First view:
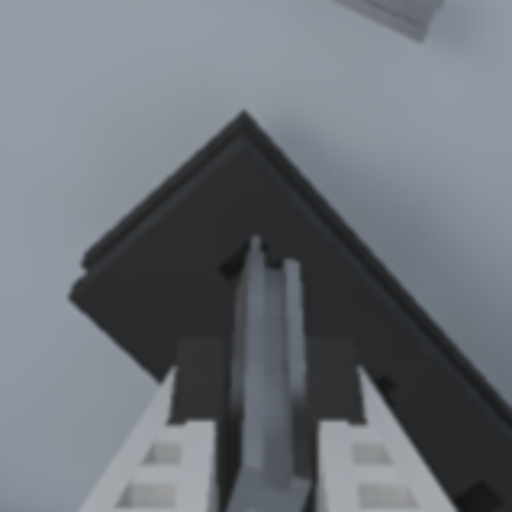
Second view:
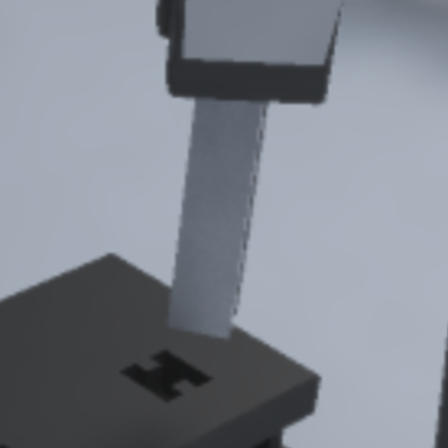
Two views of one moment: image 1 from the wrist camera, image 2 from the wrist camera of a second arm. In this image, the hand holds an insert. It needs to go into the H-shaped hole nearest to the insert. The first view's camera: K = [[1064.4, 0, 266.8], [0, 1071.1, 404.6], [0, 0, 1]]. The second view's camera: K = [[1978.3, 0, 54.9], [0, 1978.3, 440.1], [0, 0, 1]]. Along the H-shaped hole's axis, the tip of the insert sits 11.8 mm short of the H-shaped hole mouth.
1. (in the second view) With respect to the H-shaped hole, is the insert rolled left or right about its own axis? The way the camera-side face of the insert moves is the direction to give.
right

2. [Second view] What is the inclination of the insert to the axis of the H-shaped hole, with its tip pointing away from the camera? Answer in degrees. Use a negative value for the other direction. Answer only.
0.4

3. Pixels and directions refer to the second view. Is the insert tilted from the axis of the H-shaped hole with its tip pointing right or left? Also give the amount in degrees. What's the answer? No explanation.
right, 0.1°

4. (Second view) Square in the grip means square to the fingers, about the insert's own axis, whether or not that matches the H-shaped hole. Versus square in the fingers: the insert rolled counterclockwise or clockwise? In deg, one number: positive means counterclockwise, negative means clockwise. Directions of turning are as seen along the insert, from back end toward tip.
-16.1

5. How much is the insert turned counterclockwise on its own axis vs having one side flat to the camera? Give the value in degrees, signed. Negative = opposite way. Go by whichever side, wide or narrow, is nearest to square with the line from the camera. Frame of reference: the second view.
-6.8

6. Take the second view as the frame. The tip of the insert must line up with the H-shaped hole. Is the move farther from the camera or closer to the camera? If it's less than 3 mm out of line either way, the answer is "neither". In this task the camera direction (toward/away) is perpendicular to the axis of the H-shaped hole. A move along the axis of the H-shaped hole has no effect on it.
neither
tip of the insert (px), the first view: (267, 278)
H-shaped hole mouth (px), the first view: (254, 270)
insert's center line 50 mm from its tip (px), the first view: (267, 440)
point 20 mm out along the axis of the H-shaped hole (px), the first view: (252, 320)
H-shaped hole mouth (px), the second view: (166, 375)
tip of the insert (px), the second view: (203, 316)
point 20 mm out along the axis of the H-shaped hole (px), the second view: (181, 256)
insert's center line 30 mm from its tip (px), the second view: (229, 124)
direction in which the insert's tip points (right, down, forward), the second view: [-0.07, 0.80, 0.59]
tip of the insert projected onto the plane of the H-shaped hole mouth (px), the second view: (193, 386)
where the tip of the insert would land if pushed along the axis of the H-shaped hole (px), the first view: (267, 250)

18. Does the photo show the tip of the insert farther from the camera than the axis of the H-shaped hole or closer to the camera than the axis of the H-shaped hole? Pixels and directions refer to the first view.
closer

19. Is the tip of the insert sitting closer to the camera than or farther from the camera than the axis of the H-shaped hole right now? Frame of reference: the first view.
closer

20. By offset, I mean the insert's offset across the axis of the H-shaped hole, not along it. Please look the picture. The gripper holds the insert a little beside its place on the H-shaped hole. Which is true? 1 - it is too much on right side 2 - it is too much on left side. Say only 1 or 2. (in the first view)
1
